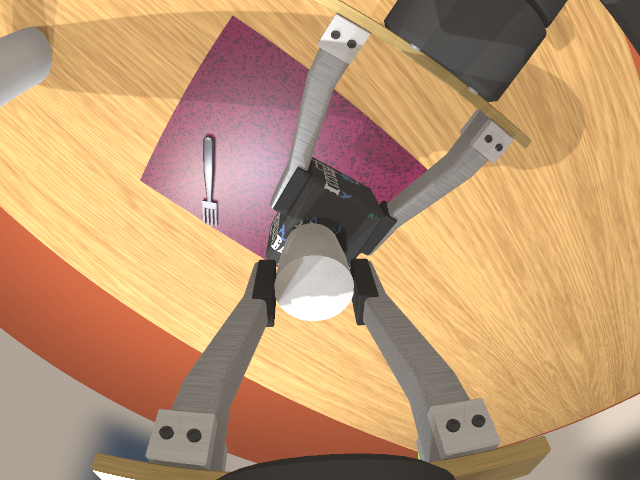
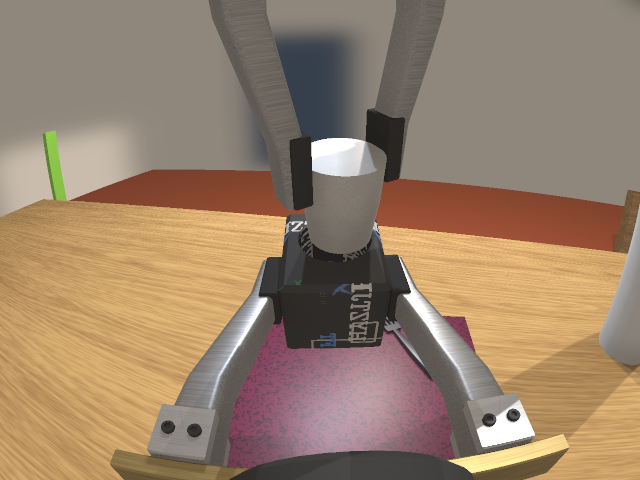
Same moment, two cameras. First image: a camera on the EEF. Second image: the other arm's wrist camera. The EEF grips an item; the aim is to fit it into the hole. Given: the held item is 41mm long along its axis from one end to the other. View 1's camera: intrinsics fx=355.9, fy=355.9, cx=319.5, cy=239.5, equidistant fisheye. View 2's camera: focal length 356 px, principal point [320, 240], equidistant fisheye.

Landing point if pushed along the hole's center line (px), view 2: [339, 234]
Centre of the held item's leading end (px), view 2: [339, 233]
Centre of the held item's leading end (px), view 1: [311, 247]
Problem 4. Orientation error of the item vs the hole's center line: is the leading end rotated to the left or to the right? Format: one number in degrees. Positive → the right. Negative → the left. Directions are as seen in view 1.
0.0
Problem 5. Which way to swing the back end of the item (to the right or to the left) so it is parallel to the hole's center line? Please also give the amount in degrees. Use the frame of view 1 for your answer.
0.0 deg
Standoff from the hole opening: 0.0005 m
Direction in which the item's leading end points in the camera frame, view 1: [-0.05, -0.45, 0.89]
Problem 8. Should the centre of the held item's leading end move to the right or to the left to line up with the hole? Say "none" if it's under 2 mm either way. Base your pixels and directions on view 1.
Right
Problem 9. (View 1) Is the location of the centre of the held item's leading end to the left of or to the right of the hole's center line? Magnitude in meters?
Left, 0.0034 m
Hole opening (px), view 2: [334, 237]
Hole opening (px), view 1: [317, 245]
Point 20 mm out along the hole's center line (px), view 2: [335, 201]
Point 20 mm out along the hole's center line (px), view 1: [319, 265]
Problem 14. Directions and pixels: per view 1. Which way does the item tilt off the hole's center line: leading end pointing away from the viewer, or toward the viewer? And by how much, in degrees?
Away, 1.3 deg
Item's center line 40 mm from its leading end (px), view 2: [342, 156]
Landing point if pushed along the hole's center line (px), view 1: [311, 247]
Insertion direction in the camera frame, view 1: [-0.05, -0.47, 0.88]
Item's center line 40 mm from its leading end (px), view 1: [314, 289]
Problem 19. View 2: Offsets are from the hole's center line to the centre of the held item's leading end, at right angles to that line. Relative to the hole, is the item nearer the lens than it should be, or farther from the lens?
Farther
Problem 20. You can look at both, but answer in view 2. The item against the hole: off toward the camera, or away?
away
